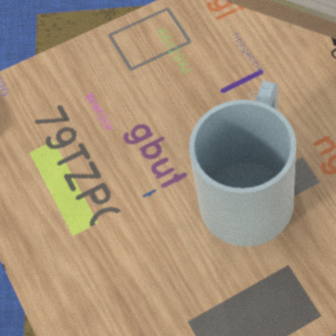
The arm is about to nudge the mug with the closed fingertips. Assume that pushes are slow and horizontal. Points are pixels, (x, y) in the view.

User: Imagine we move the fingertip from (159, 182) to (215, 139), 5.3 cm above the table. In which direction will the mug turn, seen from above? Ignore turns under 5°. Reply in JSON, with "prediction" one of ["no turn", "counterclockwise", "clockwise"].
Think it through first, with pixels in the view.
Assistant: In the view, it goes mostly right.
The center of mass is at (247, 172). Projected to the push's height, it's at (247, 165).
The push's line passes above the center of mass.
Pushing right, above the center of mass, turns it clockwise.
Answer: {"prediction": "clockwise"}
